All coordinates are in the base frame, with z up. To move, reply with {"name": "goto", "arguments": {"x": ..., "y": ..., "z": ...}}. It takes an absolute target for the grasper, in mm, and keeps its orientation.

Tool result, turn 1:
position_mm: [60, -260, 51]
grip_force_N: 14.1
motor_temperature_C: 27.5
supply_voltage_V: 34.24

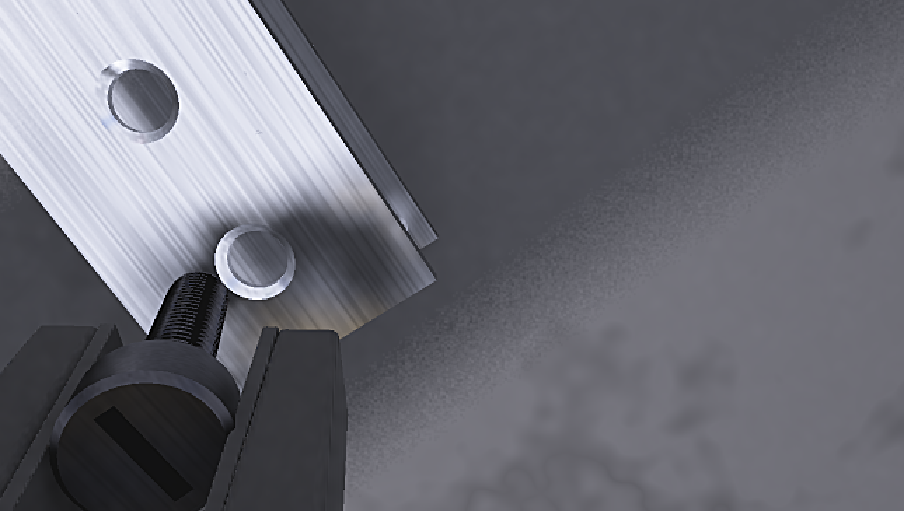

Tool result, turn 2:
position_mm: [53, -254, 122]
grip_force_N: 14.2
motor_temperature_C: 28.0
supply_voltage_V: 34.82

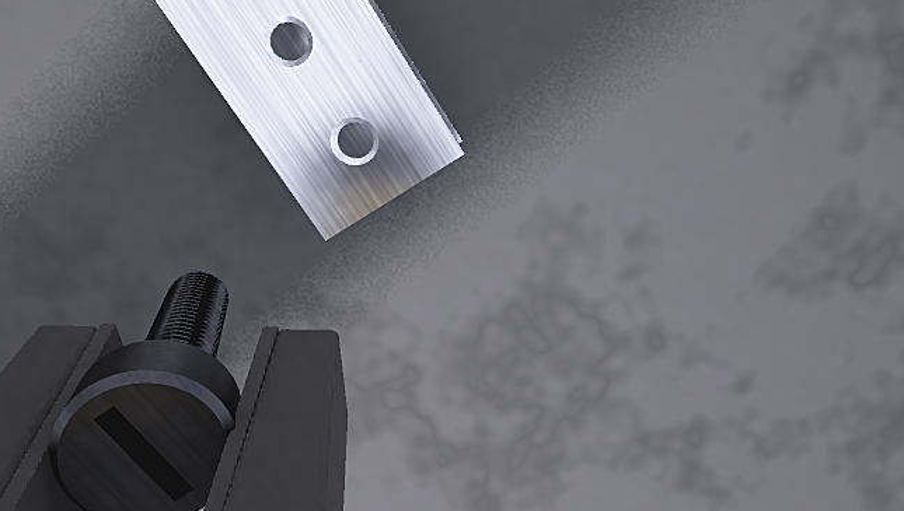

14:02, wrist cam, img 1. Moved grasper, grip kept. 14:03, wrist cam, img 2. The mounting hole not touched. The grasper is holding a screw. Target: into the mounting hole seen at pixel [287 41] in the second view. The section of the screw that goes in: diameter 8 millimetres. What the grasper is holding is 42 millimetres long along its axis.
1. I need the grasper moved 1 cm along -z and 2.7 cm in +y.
{"name": "goto", "arguments": {"x": 53, "y": -227, "z": 112}}
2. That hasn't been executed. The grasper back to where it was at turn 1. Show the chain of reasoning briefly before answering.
Now at [53, -254, 122]
Move by [7, -6, -71]
x: 53 + 7 = 60
y: -254 - 6 = -260
z: 122 - 71 = 51
Final answer: {"name": "goto", "arguments": {"x": 60, "y": -260, "z": 51}}
